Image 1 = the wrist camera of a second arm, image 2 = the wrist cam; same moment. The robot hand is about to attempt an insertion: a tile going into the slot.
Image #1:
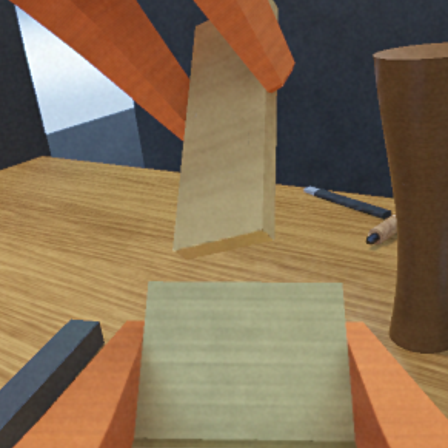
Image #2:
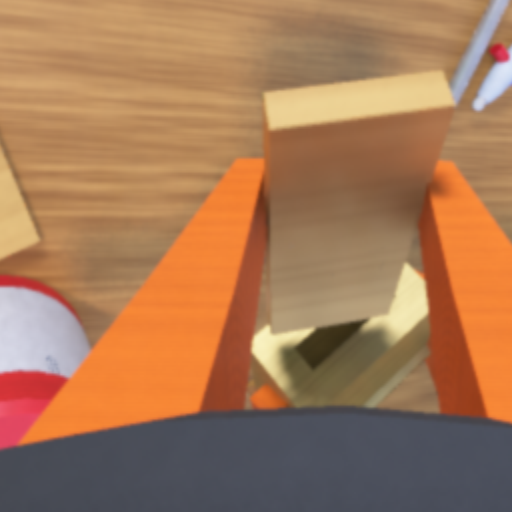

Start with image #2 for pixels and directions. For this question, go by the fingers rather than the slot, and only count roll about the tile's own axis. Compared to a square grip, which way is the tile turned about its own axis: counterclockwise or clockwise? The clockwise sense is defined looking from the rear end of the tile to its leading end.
Counterclockwise

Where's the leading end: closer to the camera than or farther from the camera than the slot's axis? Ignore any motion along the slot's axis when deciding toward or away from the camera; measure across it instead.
Closer

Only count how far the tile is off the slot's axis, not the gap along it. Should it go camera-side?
No.

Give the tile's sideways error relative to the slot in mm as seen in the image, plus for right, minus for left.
-3.3 mm

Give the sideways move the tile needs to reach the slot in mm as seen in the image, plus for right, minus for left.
+3.3 mm

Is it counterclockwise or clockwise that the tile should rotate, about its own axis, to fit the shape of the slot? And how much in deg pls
Counterclockwise, 30°

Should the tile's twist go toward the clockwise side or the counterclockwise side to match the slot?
counterclockwise
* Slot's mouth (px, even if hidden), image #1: (244, 302)
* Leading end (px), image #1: (222, 245)
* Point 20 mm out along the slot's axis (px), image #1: (245, 207)
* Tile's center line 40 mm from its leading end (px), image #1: (231, 84)
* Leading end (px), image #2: (327, 311)
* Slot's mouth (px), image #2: (346, 321)
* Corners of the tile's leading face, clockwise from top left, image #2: (266, 307), (381, 287), (388, 315), (270, 336)
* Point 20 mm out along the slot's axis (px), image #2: (350, 276)
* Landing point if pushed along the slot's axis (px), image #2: (326, 335)
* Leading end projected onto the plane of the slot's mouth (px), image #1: (220, 302)
